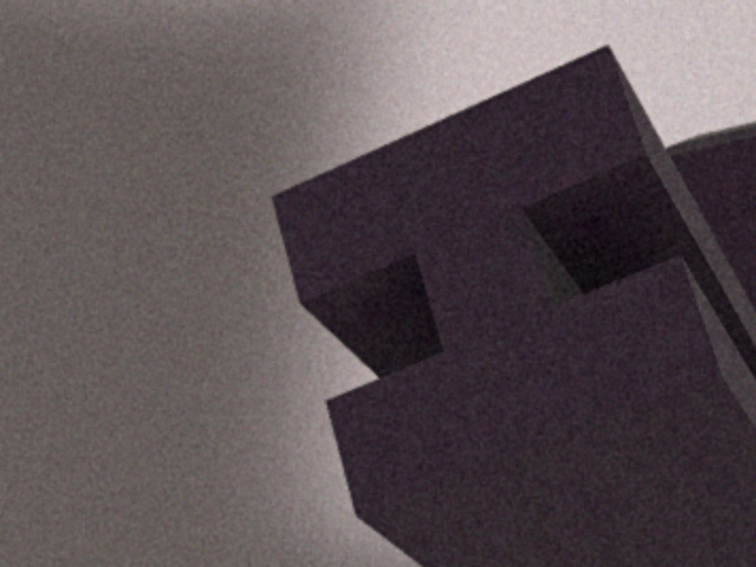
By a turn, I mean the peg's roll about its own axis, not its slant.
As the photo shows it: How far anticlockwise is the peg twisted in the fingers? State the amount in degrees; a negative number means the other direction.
14

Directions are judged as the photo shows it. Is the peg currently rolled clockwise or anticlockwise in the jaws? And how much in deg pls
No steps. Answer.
anticlockwise, 14 deg

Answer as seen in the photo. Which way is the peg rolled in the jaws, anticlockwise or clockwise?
anticlockwise
